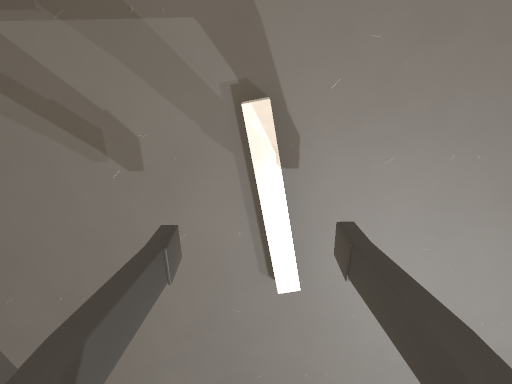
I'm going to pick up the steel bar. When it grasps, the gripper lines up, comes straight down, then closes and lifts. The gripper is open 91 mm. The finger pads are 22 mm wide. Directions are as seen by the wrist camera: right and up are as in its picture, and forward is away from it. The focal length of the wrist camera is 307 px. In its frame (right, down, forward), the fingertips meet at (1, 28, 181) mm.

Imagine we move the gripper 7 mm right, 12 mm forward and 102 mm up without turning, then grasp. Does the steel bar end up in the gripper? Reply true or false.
false

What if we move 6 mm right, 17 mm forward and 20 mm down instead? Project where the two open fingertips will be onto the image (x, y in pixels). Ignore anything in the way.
(196, 268) and (338, 265)

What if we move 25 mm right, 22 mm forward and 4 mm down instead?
(226, 242) and (364, 239)

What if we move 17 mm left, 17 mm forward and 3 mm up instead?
(160, 231) and (301, 228)

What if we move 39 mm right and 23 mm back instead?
(245, 248) and (423, 245)

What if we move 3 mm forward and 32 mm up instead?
(181, 186) and (333, 183)

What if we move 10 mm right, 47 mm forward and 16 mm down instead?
(209, 252) and (332, 250)

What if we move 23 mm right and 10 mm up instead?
(219, 223) and (374, 220)
